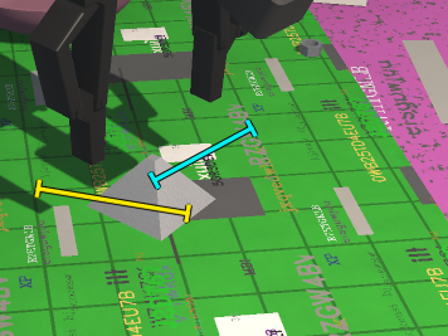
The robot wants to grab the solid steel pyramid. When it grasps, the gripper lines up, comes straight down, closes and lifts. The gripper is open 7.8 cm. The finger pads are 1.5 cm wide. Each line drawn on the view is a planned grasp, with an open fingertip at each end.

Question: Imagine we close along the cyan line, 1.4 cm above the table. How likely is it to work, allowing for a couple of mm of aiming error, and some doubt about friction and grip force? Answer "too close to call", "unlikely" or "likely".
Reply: unlikely
